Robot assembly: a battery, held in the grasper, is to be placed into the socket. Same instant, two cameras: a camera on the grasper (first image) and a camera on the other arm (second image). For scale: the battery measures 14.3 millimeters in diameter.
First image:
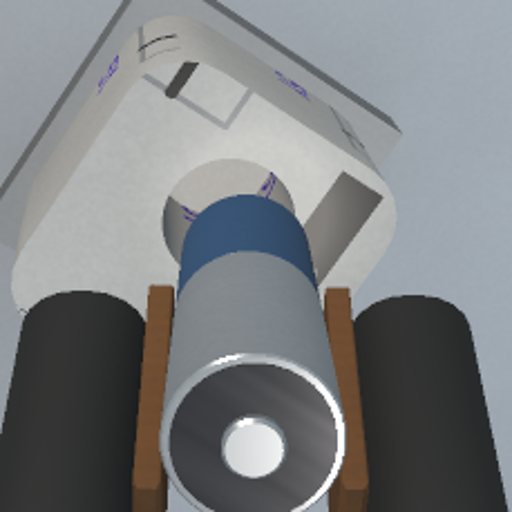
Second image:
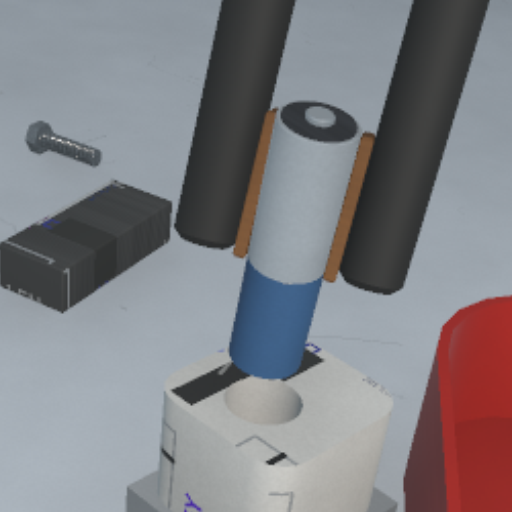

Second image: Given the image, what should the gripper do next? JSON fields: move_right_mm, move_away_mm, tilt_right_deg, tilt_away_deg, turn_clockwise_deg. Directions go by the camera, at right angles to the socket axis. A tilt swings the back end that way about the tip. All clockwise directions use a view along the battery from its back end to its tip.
{"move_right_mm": 1.0, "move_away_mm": -0.4, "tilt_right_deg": -4, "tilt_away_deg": 5, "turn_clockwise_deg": 0}
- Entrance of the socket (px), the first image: (229, 222)
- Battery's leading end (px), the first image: (245, 255)
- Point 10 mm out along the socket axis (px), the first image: (236, 252)
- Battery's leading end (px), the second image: (264, 356)
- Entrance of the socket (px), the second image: (263, 400)
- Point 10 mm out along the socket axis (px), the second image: (269, 359)
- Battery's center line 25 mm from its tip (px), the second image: (289, 249)
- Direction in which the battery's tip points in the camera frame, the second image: [-0.17, 0.70, 0.70]
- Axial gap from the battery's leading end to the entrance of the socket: 10 mm
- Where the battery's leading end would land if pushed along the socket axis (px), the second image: (258, 398)
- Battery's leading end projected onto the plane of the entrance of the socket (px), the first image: (238, 225)
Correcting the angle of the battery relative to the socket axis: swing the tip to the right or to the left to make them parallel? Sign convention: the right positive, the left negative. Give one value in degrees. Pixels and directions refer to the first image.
-3
